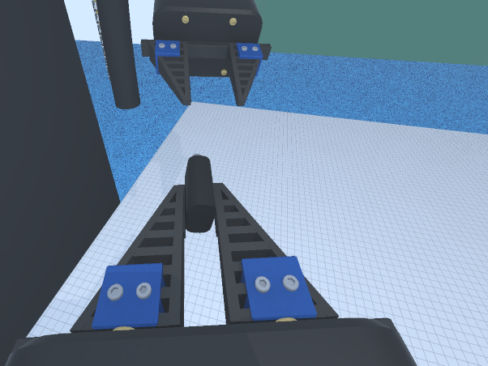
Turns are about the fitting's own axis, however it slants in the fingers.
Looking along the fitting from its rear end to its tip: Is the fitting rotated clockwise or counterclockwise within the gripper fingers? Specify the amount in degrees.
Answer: clockwise, 12°

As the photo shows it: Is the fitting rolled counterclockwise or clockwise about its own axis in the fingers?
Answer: clockwise

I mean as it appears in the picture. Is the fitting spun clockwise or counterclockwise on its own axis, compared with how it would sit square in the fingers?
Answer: clockwise
